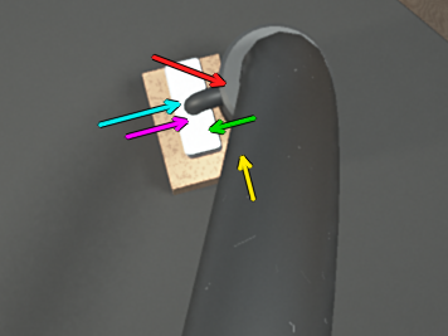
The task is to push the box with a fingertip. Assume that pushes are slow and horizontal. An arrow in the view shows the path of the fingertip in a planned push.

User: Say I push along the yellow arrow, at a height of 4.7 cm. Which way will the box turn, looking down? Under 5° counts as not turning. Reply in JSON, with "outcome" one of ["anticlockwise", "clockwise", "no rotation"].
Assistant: {"outcome": "anticlockwise"}
